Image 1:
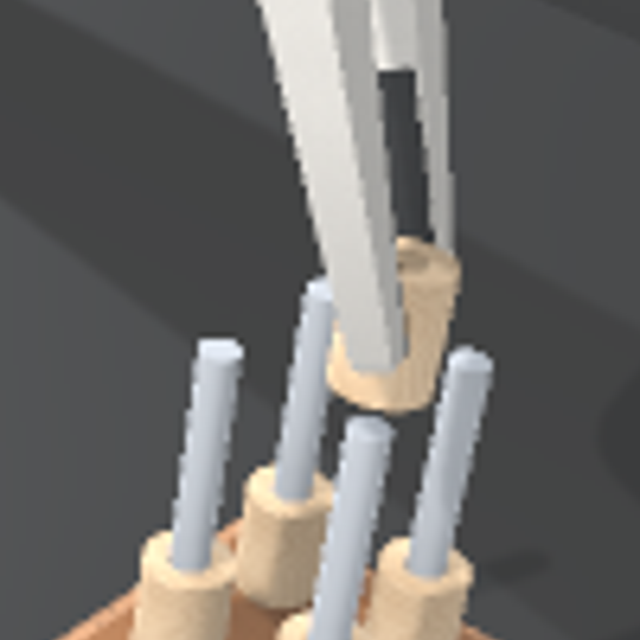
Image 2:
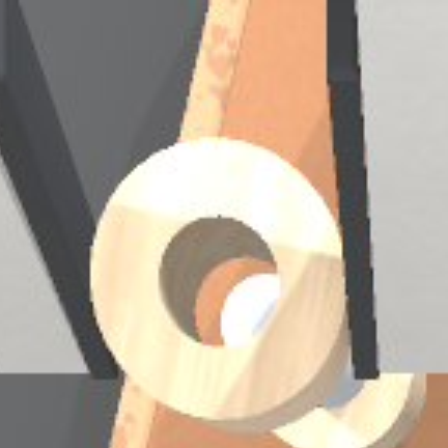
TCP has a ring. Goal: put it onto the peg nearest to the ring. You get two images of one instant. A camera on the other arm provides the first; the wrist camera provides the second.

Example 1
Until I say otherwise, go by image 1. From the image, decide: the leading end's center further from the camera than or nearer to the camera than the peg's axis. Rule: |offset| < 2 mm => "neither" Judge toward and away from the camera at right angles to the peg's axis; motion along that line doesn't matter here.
neither
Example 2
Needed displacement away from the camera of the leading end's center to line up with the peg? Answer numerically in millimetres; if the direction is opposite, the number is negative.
0
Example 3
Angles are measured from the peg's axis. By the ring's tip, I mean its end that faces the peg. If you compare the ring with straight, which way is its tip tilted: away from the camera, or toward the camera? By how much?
Toward the camera, 3.7 degrees
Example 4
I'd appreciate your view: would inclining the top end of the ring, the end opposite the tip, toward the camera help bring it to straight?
Yes
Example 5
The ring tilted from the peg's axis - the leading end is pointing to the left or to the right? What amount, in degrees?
1.0 deg left
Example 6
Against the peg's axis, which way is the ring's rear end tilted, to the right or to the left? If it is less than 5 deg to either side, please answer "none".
none
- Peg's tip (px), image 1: [370, 428]
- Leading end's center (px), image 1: [378, 384]
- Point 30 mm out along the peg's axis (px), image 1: [406, 241]
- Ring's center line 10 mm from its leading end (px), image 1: [392, 321]
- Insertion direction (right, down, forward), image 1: [-0.12, 0.87, 0.48]
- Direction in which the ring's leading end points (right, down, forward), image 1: [-0.15, 0.89, 0.43]
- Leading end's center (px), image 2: [247, 314]
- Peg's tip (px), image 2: [266, 324]
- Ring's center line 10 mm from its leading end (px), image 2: [233, 298]
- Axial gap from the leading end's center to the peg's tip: 7 mm
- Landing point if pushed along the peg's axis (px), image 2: [263, 325]
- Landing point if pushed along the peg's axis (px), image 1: [370, 429]
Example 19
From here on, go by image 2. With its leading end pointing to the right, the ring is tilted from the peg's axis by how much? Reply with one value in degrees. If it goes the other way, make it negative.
-3.9
